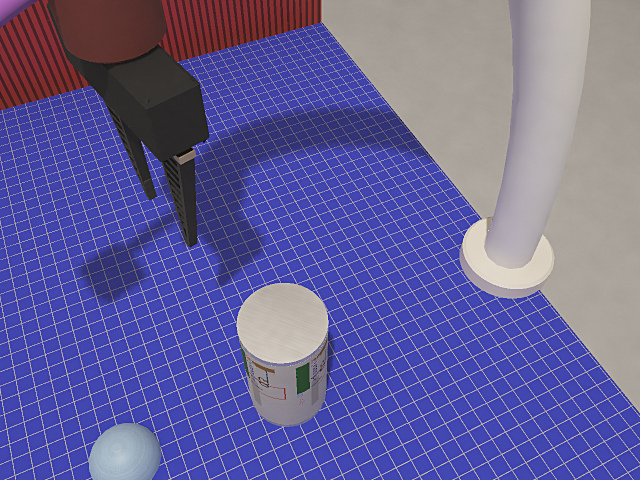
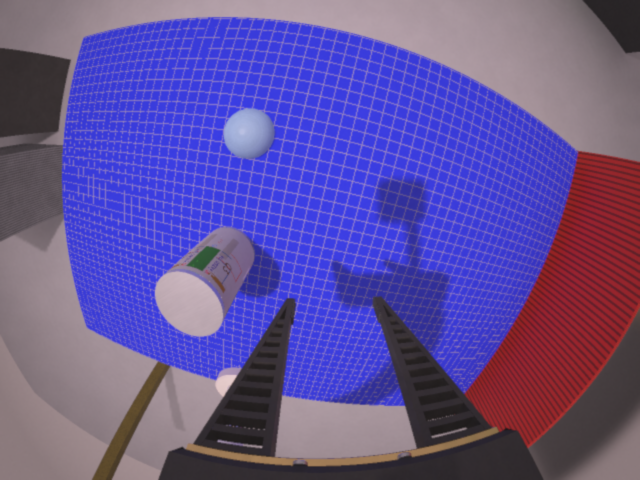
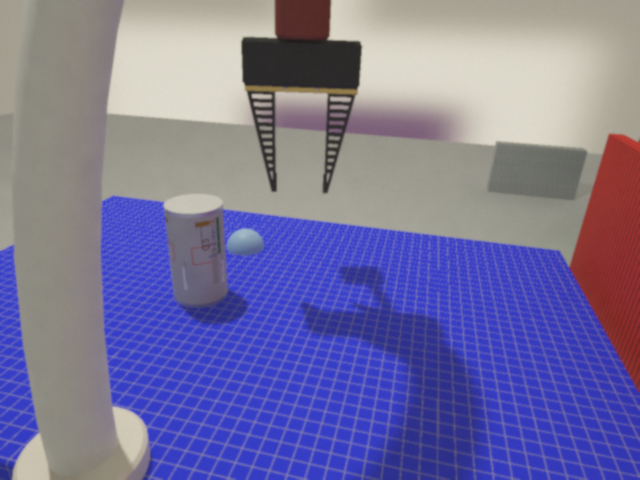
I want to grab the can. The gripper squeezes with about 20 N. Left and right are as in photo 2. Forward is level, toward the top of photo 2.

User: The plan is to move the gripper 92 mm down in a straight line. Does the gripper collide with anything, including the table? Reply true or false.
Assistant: false
